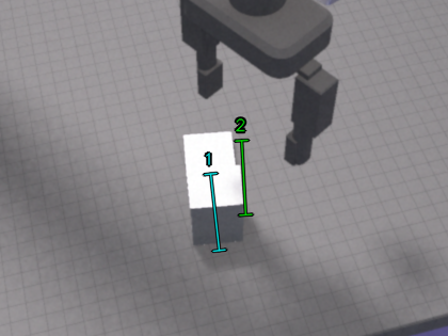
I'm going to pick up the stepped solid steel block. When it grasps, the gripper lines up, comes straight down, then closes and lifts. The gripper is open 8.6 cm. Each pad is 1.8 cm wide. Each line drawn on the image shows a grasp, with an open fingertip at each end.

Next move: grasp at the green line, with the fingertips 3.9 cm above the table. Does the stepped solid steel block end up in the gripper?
No
